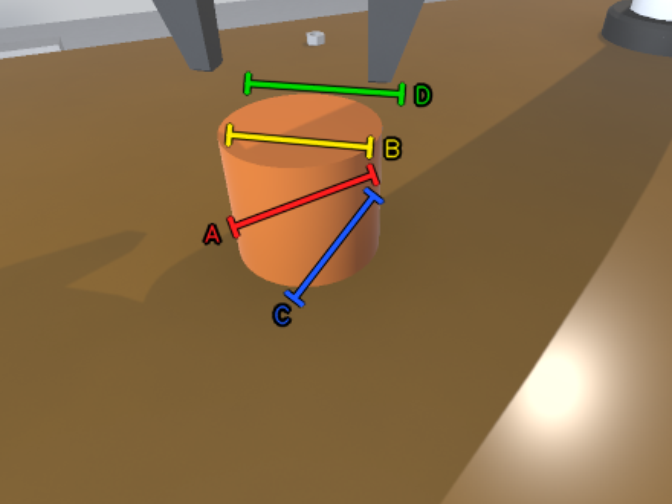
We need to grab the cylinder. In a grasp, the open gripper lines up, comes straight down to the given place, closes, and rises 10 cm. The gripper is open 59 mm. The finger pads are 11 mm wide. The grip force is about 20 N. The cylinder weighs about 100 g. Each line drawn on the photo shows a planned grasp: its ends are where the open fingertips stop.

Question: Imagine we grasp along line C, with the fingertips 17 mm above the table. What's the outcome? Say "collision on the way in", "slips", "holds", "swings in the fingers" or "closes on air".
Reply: collision on the way in
